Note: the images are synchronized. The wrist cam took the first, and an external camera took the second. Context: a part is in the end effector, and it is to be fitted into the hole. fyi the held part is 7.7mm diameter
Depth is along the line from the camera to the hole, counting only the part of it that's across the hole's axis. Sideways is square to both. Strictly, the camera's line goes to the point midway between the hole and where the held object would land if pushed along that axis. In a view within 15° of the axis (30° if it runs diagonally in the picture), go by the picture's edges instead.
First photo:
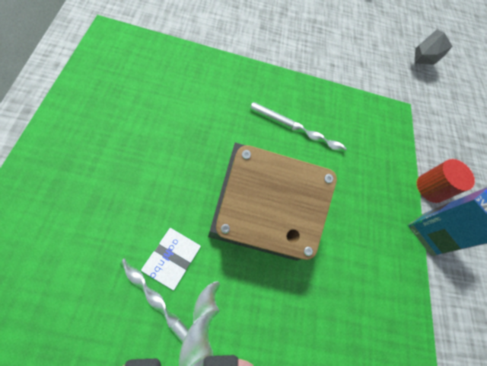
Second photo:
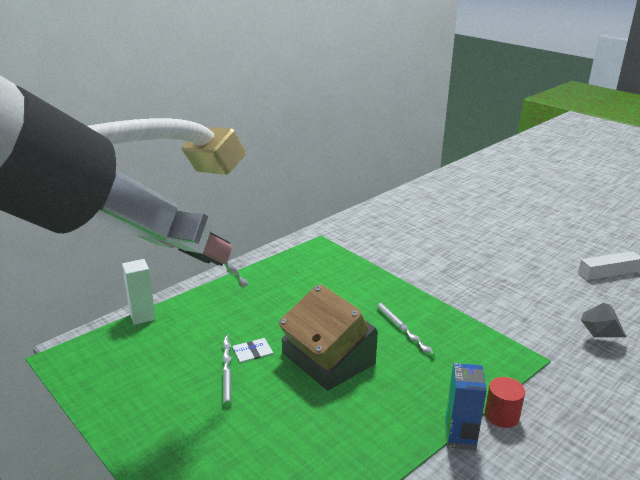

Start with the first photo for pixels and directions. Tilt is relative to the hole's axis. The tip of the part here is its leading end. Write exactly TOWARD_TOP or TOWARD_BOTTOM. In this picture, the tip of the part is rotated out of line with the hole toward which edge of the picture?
TOWARD_TOP
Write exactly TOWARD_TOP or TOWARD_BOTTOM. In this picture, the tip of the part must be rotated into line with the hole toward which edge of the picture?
TOWARD_BOTTOM
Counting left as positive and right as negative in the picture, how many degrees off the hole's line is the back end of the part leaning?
3°
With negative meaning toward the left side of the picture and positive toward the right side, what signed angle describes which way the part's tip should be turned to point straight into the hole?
-3°
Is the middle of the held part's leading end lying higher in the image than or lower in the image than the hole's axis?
lower
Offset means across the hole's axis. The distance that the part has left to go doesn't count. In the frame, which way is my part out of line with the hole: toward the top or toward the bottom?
bottom
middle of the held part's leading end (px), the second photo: [244, 286]
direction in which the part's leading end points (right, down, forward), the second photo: [0.40, 0.63, 0.66]
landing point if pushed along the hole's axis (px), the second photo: [273, 329]
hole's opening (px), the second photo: [316, 337]
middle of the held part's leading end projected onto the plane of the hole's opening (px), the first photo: [216, 247]
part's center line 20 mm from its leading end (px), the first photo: [204, 321]
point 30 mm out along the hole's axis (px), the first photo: [308, 248]
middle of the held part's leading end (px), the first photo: [211, 289]
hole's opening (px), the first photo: [293, 236]
